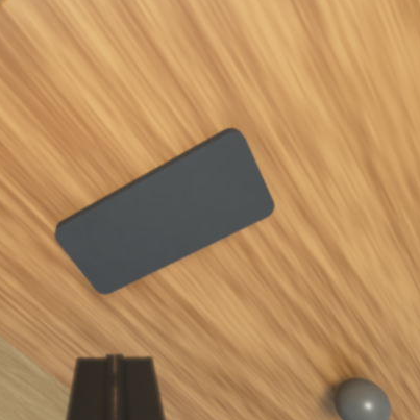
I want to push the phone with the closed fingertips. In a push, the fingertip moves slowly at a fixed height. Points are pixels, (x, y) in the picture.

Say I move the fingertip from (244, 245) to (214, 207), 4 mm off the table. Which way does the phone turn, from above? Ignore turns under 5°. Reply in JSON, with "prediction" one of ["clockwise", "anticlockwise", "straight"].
{"prediction": "anticlockwise"}
